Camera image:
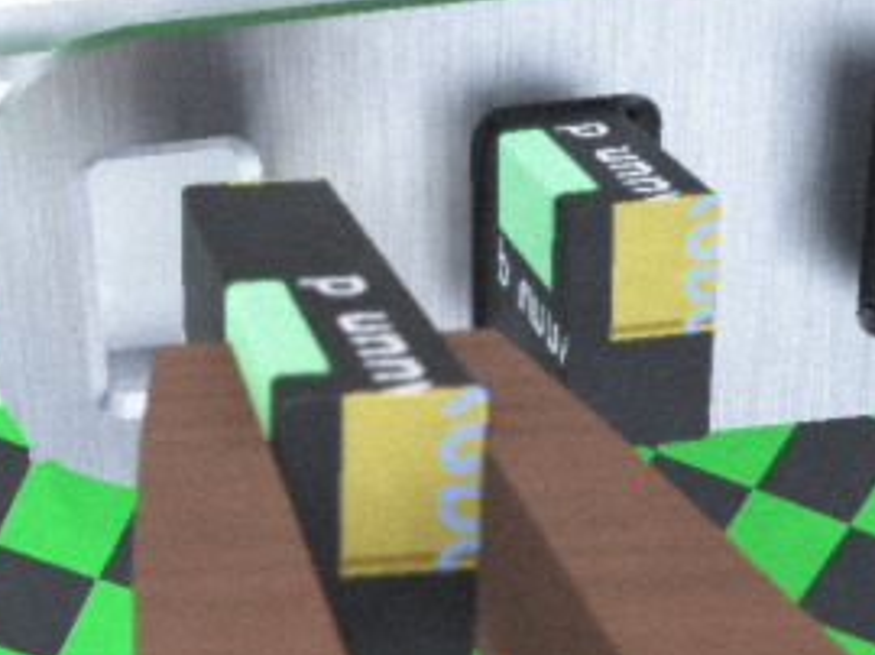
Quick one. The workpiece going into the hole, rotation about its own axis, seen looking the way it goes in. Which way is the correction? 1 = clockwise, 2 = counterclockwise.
2
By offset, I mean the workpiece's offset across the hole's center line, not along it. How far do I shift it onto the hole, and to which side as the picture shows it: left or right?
7 mm to the left
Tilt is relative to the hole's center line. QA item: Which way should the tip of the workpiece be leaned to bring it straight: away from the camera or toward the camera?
The tip should be leaned 2° toward the camera.
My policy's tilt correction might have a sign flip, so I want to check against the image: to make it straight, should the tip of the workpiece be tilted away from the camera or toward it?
The tip should be tilted toward the camera.
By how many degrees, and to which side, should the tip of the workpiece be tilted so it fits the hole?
2° to the right
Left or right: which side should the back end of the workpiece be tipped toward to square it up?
Left
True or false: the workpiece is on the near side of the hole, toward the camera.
True
